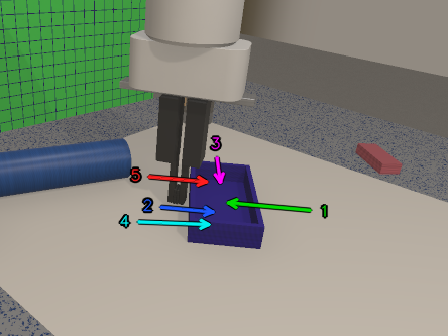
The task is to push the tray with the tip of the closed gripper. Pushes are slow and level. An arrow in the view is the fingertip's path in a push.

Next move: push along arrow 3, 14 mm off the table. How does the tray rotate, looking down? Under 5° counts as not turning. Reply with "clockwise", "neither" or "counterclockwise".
neither
